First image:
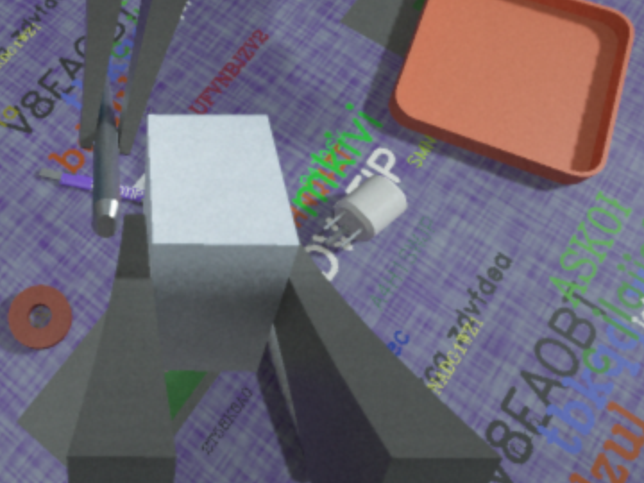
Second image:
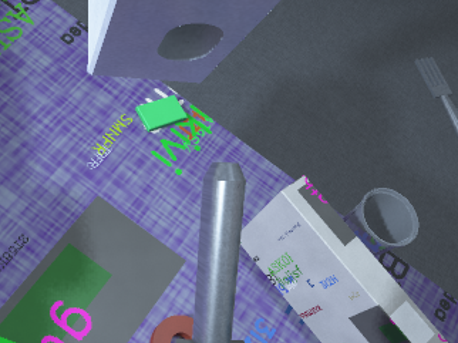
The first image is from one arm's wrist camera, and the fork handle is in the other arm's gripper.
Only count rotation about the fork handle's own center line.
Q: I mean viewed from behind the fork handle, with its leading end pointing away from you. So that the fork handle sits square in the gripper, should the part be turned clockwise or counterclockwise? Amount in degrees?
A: Counterclockwise, 9°
